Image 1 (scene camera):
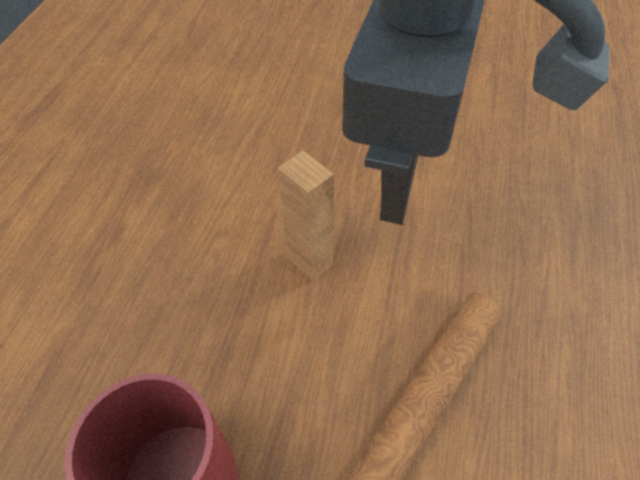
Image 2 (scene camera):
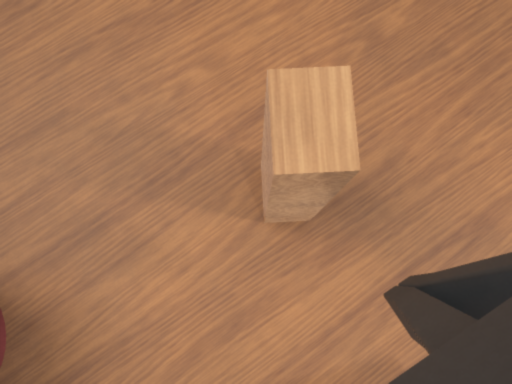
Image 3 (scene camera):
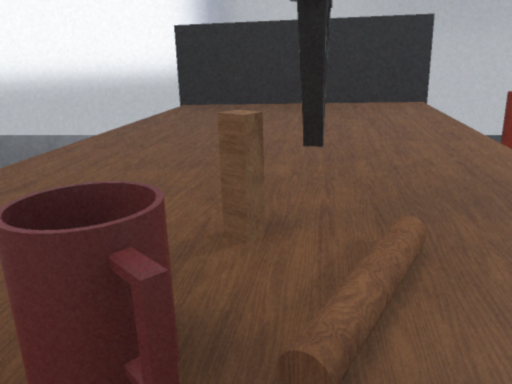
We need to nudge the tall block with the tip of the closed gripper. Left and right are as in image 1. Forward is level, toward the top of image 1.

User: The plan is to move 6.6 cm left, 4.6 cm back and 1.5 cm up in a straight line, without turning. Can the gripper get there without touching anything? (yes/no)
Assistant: yes
